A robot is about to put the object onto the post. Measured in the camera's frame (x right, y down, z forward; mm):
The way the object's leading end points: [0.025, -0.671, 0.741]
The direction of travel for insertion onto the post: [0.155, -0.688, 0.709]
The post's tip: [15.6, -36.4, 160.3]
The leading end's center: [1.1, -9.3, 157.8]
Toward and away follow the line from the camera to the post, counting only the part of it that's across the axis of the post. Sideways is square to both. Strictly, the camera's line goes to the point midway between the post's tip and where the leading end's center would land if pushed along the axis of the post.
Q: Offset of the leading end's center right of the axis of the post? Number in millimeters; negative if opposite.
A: -8.8

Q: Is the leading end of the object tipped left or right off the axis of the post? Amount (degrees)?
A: 7° left

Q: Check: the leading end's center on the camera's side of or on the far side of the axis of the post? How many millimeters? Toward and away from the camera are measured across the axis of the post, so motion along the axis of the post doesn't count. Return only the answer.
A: 18.9 mm to the far side

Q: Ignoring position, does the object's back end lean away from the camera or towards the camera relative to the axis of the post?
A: Towards
